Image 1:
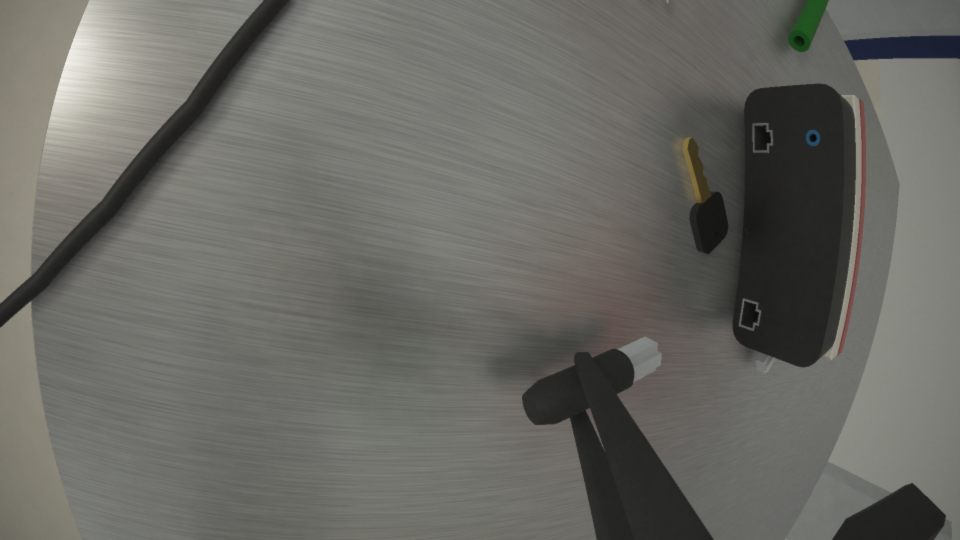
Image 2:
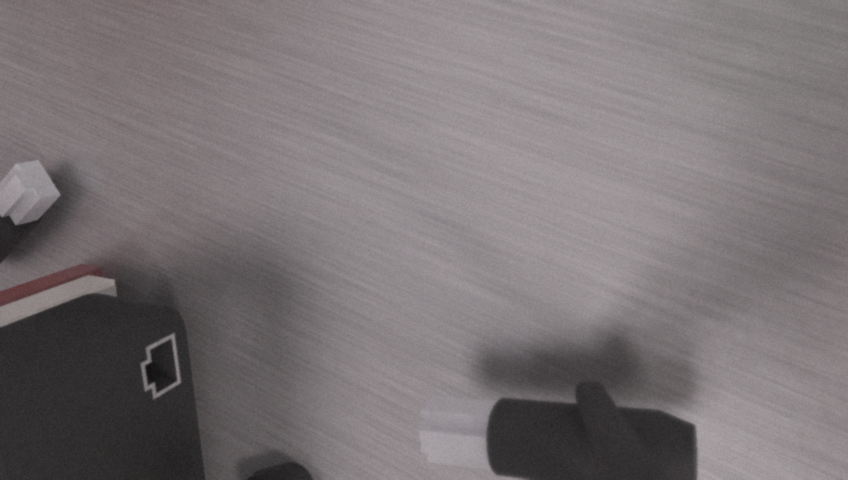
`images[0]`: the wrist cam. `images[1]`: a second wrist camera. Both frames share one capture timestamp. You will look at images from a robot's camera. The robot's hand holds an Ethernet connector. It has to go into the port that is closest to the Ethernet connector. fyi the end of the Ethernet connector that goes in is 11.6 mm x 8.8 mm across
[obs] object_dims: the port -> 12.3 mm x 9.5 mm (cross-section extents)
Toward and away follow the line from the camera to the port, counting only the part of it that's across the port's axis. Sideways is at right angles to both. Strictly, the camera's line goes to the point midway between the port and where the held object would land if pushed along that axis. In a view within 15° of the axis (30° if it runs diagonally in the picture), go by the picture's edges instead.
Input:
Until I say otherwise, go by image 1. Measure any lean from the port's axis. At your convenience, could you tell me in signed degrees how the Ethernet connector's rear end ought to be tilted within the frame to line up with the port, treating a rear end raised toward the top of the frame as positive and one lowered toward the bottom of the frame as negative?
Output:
+6°
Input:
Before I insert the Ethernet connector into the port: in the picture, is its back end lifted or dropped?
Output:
Dropped
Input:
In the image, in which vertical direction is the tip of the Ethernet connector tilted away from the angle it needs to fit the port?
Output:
Up
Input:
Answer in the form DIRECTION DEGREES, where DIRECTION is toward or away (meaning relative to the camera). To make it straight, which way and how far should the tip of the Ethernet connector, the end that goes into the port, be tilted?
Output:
away 5
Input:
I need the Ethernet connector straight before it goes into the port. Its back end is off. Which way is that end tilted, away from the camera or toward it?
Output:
Away from the camera.
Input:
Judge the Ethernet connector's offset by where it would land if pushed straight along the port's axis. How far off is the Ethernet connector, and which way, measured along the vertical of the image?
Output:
1 mm toward the bottom
